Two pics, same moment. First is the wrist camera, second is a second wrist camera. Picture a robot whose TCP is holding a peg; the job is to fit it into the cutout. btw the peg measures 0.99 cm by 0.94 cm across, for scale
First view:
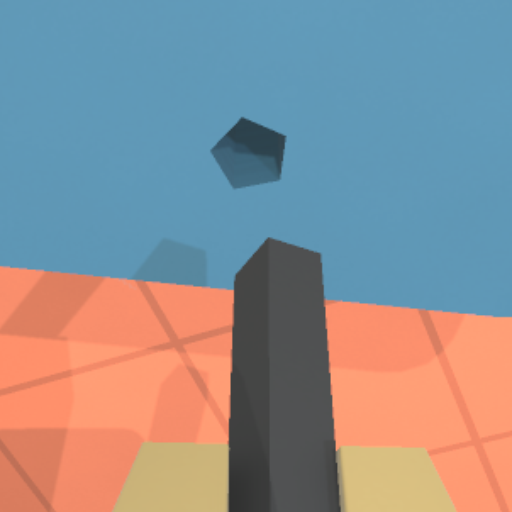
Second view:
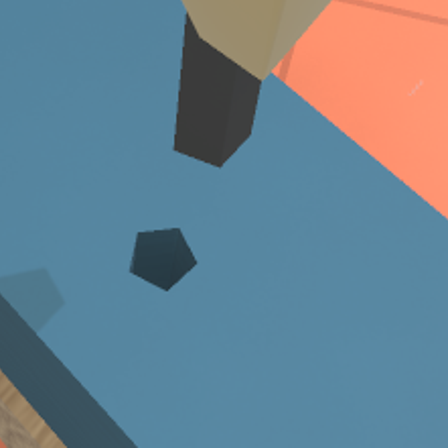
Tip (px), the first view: [281, 276]
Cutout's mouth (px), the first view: [250, 154]
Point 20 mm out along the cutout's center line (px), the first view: [250, 217]
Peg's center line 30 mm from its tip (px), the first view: [285, 440]
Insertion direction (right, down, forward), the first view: [0.02, -0.51, 0.86]
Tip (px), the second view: [209, 131]
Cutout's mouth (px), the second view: [162, 257]
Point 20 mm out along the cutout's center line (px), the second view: [172, 190]
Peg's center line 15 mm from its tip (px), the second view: [219, 61]
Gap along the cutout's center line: 37 mm
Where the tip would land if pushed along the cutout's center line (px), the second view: [182, 267]
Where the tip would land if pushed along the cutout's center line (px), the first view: [276, 149]

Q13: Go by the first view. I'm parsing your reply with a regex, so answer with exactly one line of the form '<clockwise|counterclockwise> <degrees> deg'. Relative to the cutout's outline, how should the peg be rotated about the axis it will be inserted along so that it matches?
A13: clockwise 5 deg

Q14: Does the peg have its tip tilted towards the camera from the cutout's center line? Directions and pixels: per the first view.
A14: Yes

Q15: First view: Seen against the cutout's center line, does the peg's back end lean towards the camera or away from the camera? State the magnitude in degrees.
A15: Away, 2°

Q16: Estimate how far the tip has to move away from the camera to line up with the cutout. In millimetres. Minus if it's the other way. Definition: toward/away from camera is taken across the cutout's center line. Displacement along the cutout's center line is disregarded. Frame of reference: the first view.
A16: 1

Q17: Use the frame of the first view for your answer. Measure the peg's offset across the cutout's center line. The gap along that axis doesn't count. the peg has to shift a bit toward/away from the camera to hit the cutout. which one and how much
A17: away, 1 mm

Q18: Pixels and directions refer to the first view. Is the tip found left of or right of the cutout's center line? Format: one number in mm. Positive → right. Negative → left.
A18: 3

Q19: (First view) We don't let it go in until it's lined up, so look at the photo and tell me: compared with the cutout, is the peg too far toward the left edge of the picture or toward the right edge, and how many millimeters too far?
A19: Toward the right edge, 3 mm
